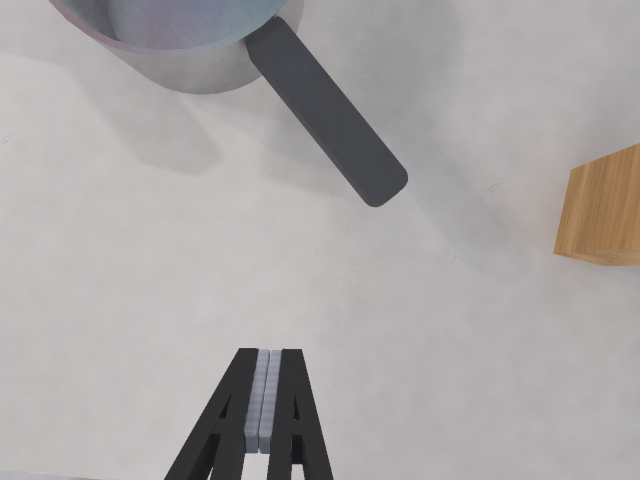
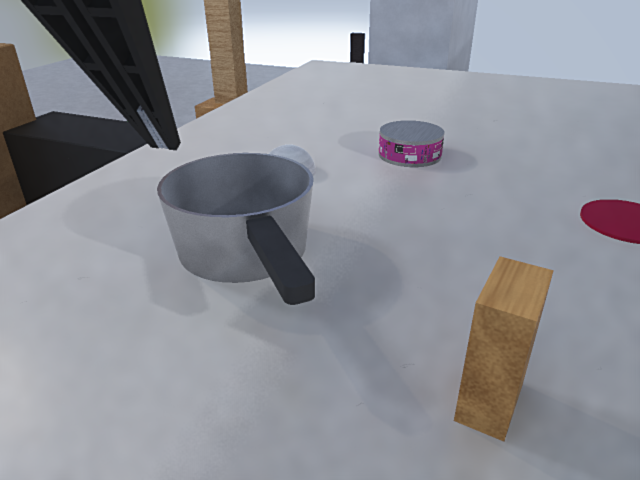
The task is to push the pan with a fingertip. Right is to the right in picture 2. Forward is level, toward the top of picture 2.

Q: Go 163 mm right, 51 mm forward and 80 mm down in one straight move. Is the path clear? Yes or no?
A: Yes
